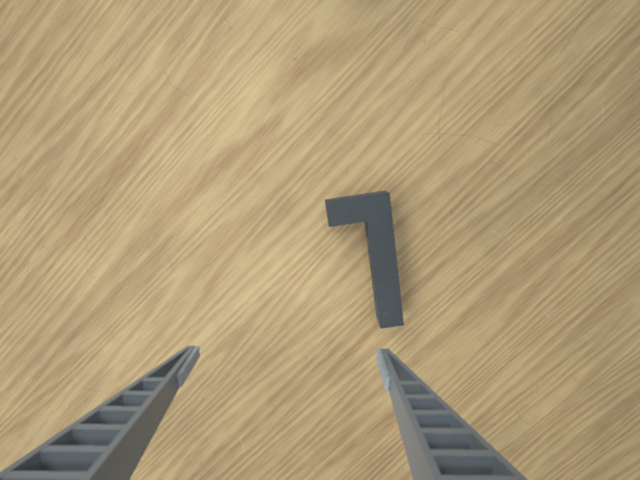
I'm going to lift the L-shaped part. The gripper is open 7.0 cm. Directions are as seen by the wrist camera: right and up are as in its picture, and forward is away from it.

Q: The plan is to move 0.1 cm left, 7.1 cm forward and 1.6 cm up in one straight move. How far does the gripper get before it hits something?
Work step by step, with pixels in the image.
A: Path of the gripper's tip: (288, 352) to (298, 288)
Height above the table: 8.4 cm to 1.1 cm
Nothing is in the way.
Answer: All the way
